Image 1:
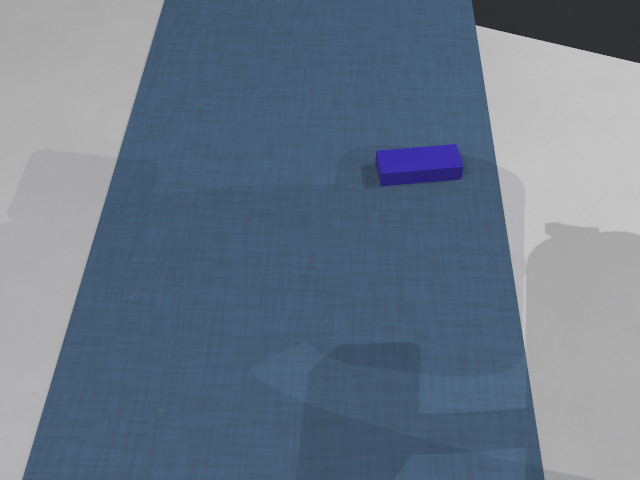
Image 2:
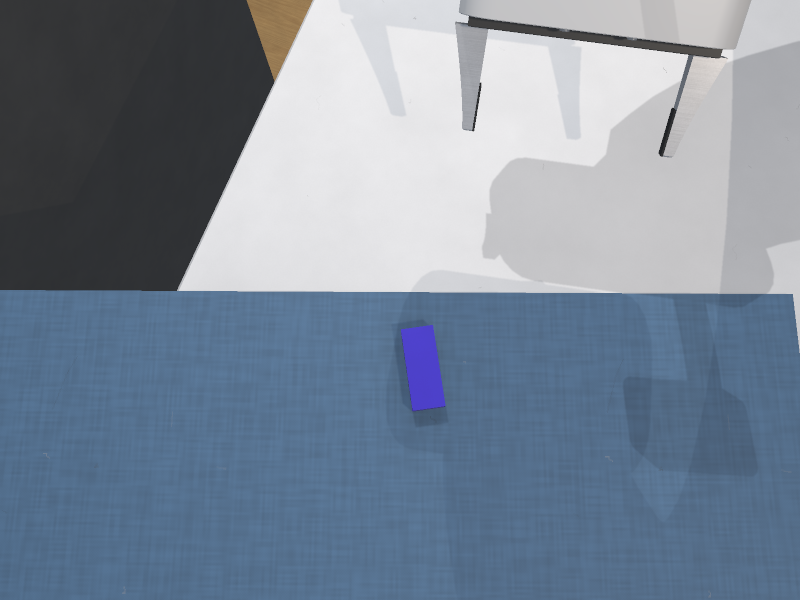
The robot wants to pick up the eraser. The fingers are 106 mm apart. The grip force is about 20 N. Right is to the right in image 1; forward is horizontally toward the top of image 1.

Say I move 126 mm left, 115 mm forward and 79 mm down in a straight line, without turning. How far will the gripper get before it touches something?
About 167 mm
